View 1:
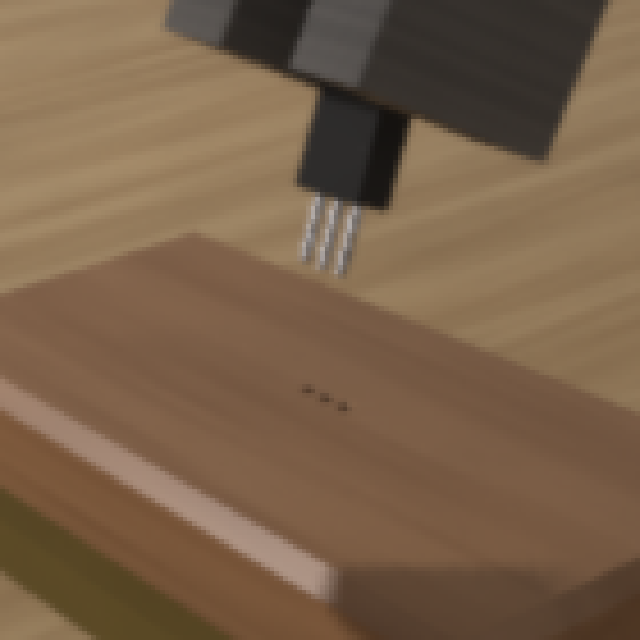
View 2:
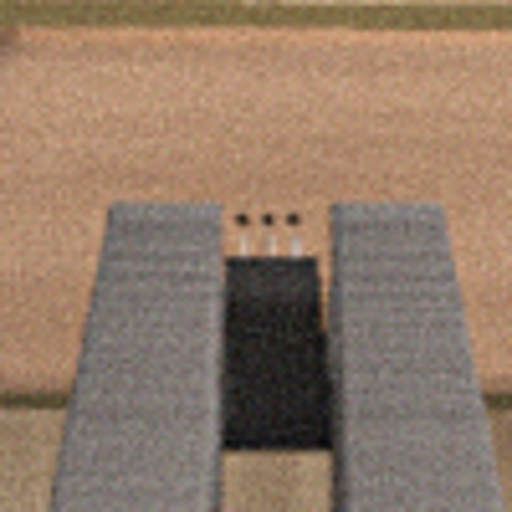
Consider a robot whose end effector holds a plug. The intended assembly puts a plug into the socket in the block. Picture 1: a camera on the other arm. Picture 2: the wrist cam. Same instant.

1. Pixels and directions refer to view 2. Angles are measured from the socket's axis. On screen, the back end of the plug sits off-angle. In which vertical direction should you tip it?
Up
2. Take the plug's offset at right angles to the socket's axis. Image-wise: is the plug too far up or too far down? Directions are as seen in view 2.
Too far down
